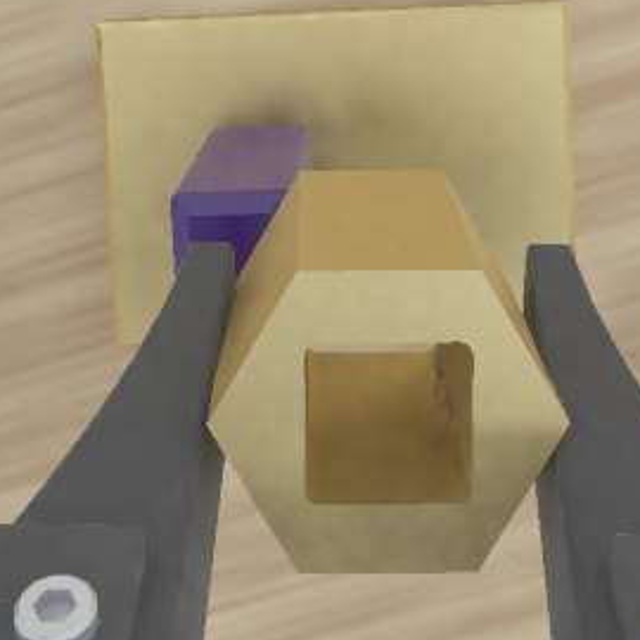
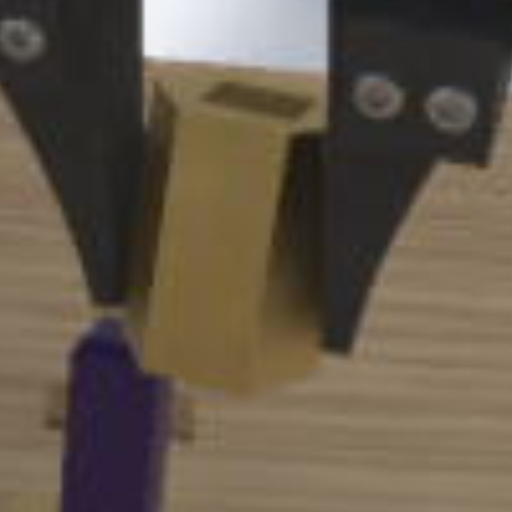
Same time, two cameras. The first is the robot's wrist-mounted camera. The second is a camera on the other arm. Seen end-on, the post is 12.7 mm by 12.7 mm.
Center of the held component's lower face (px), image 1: (371, 288)
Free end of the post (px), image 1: (233, 256)
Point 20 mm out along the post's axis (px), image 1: (210, 318)
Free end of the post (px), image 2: (126, 331)
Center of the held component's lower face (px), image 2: (217, 352)
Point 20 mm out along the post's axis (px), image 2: (138, 194)
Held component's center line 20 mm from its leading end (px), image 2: (239, 214)
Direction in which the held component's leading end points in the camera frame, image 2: [-0.17, 0.92, 0.36]
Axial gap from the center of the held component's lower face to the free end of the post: 0.08 cm
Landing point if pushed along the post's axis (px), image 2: (216, 358)
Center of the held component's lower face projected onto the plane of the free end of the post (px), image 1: (371, 286)

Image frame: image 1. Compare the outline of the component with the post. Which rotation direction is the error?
Clockwise

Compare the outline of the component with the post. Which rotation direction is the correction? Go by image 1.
Counterclockwise

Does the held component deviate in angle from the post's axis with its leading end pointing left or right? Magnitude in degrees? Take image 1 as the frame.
Left, 3°

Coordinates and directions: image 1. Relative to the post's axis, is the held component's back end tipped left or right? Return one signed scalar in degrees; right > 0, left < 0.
+3

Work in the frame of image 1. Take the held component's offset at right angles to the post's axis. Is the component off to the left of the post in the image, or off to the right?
It's off to the right.

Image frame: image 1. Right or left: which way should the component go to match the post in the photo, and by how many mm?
Left, 14.3 mm

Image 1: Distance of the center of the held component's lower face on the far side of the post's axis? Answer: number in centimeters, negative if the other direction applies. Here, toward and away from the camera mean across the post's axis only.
+0.03

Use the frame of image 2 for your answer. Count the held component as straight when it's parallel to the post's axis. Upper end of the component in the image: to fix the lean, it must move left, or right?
left
